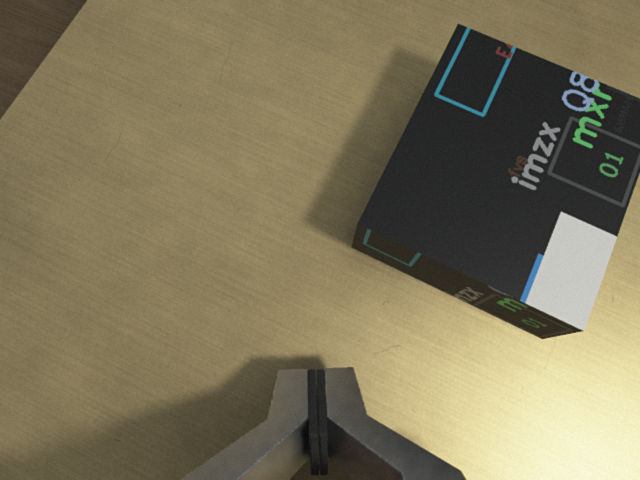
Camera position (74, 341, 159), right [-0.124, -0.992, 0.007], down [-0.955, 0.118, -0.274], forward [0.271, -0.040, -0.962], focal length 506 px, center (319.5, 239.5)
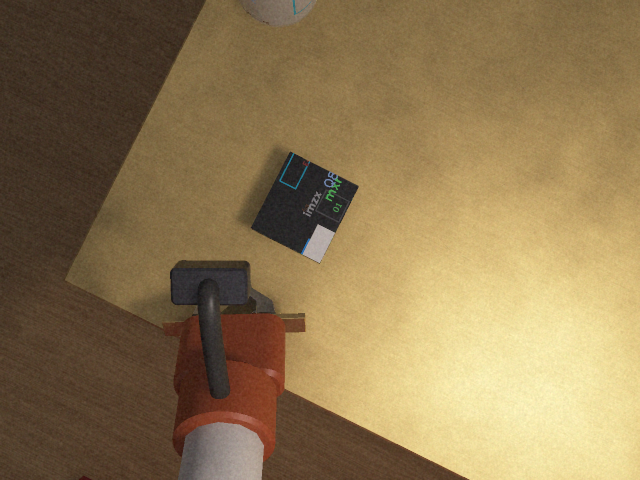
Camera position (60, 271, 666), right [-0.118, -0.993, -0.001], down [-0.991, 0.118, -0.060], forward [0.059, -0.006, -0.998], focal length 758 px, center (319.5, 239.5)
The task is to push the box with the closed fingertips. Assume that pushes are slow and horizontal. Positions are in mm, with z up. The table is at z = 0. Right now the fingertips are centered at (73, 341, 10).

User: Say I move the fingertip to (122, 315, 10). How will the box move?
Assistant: It slides, and turns clockwise by about 15° (seen from above).

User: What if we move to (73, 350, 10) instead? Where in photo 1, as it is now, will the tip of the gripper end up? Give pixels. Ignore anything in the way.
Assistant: (285, 392)

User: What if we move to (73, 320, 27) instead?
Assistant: (397, 378)

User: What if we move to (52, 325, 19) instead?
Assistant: (386, 467)

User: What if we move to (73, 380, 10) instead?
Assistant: (178, 406)
